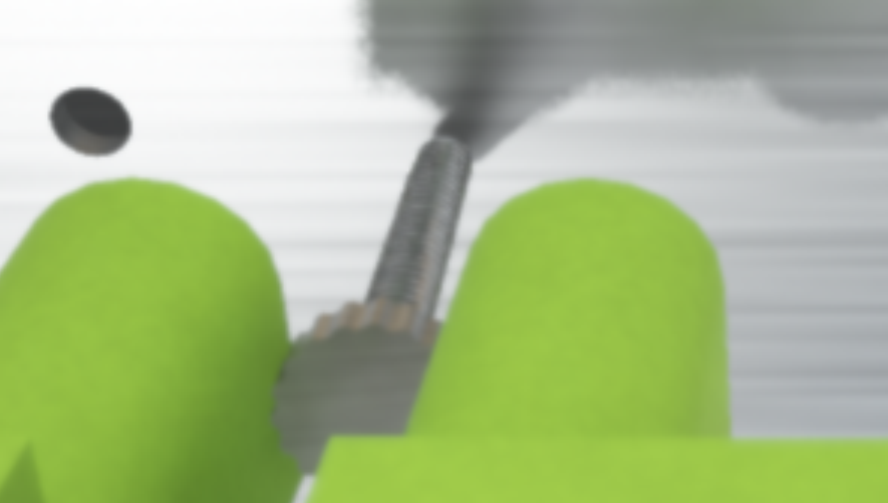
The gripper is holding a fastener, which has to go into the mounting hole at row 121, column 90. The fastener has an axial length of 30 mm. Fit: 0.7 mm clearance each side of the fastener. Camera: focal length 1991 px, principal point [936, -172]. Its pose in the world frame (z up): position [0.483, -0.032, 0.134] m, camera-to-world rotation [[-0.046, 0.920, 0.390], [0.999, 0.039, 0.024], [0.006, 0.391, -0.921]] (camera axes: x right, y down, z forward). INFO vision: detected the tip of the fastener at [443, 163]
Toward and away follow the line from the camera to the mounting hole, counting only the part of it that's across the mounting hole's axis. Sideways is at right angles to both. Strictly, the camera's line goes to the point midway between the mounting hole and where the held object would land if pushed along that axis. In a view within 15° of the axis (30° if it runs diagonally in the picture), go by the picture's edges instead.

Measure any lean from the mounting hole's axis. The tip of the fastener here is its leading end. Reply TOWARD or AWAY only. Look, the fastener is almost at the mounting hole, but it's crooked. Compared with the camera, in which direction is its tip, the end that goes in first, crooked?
AWAY

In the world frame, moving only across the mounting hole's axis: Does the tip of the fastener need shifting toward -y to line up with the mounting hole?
Yes

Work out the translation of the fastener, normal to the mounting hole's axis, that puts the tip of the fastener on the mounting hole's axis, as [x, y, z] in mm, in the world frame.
[-1.1, -23.2, 0.0]

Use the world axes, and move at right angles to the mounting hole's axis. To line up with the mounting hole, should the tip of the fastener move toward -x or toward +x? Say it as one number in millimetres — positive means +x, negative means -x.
-1.1

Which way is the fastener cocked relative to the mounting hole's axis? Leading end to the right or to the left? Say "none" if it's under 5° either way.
none

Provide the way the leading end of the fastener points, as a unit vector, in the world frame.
[0.16, -0.10, -0.98]

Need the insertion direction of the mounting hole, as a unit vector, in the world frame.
[0.00, 0.00, -1.00]
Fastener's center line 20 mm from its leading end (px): [398, 310]
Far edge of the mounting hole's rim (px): [74, 152]
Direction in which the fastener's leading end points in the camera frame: [-0.12, -0.24, 0.96]
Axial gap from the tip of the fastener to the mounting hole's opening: 1.7 mm
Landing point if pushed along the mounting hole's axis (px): [449, 149]
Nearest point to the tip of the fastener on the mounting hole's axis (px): [80, 136]
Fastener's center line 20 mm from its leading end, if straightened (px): [363, 359]
